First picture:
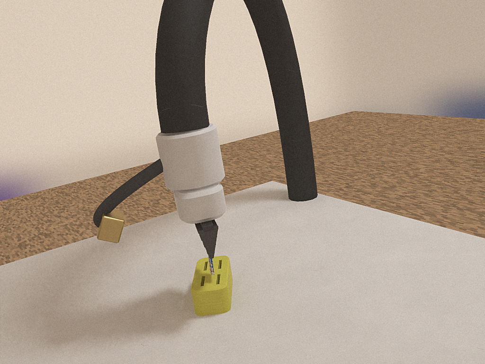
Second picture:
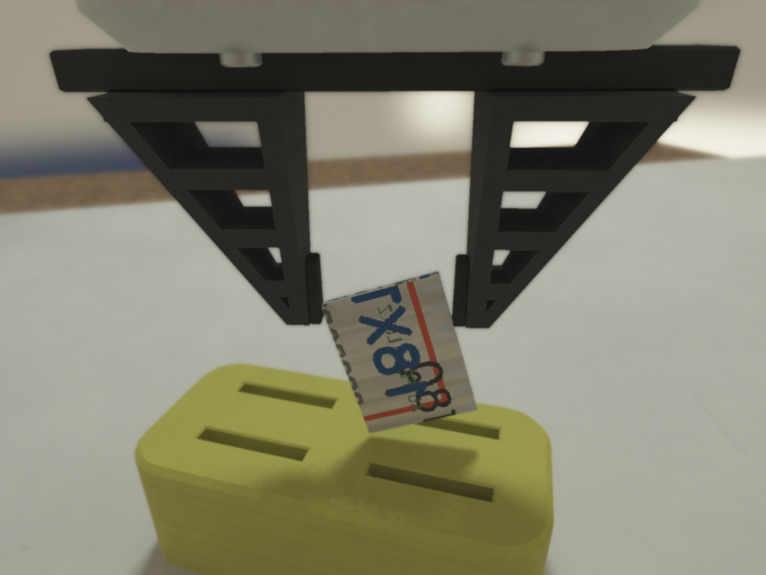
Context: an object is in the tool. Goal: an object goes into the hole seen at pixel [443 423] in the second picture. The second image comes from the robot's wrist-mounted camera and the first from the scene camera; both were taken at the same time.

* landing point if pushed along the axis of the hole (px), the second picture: [421, 438]
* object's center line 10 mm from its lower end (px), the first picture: [211, 265]
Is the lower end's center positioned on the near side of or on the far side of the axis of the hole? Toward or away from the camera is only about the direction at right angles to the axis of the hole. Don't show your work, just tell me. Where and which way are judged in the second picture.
near side
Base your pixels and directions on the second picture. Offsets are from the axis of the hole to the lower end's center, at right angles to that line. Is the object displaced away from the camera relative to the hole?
No
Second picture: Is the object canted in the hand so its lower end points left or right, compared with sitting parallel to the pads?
right
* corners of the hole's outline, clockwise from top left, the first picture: [217, 274], [220, 273], [219, 283], [215, 284]
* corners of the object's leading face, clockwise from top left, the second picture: [370, 428], [476, 404], [477, 410], [369, 434]
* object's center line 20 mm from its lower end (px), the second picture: [396, 341]
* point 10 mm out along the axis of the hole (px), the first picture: [216, 270]
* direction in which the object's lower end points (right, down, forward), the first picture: [0.13, 0.99, -0.04]
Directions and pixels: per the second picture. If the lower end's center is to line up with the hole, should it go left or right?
right
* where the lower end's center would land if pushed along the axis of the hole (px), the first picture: [212, 278]
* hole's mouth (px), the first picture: [218, 278]
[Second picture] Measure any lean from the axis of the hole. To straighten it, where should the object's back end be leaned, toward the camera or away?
It should be leaned toward the camera.
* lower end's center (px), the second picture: [422, 419]
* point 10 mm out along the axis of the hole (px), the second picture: [445, 387]
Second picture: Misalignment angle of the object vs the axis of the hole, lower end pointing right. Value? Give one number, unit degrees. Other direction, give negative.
17.5
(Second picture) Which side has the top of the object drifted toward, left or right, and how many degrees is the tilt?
Left, 17.5°
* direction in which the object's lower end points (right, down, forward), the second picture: [0.29, 0.89, 0.35]
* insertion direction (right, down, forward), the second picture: [0.00, 0.90, 0.44]
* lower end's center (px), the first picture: [212, 273]
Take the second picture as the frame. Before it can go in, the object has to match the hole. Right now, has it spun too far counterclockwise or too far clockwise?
counterclockwise
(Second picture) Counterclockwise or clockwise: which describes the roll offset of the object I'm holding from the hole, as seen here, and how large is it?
Counterclockwise, 13.0°.
